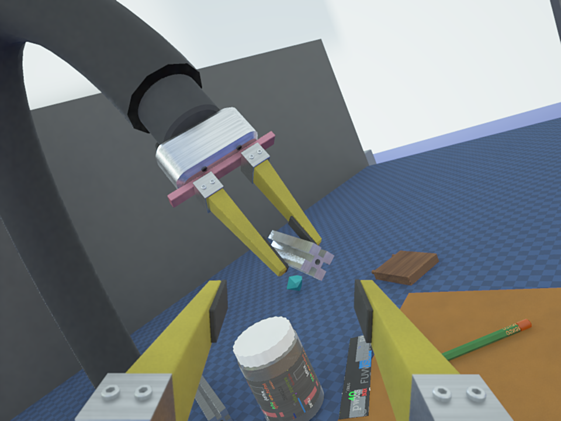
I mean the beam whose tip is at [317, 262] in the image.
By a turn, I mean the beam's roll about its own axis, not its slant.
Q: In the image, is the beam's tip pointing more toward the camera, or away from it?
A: Toward
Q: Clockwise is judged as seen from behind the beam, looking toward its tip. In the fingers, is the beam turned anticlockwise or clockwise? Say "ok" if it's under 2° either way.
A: Clockwise
